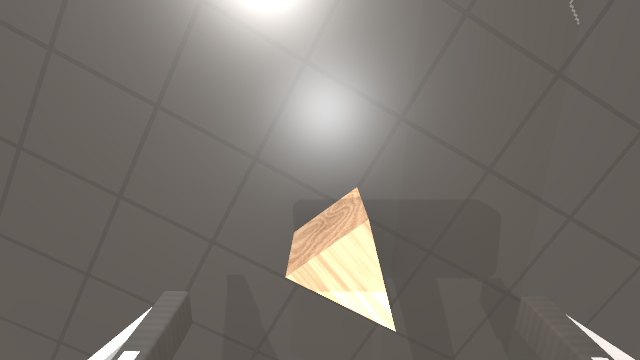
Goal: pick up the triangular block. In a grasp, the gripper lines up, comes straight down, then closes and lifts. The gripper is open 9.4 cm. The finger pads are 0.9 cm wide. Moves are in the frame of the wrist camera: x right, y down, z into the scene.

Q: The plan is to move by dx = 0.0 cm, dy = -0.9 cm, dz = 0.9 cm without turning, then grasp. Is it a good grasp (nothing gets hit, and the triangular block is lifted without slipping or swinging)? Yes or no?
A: Yes

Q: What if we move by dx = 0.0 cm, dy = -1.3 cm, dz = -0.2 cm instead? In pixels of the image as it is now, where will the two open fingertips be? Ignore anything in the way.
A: [188, 265] and [522, 269]
